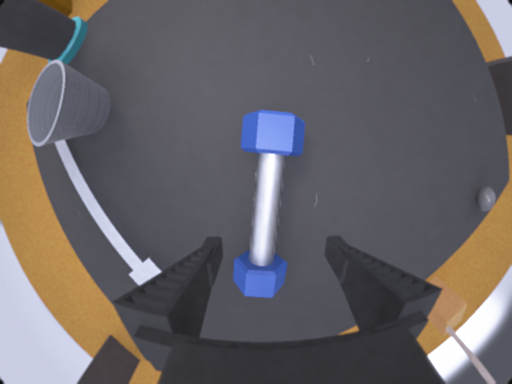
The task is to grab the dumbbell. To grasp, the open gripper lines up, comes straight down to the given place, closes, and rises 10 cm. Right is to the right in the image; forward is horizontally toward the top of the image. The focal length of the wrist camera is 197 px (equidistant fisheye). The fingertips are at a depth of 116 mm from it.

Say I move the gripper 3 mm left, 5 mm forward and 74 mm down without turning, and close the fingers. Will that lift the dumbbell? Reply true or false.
true

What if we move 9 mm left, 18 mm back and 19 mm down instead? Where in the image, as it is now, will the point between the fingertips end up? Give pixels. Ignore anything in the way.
(260, 257)

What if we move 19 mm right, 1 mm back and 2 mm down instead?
(304, 247)

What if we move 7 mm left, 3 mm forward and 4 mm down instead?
(264, 240)

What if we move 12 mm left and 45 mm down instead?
(256, 222)

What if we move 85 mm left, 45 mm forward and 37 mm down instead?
(163, 169)

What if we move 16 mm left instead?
(248, 248)

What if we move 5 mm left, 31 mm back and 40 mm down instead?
(264, 258)

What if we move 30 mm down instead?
(272, 229)
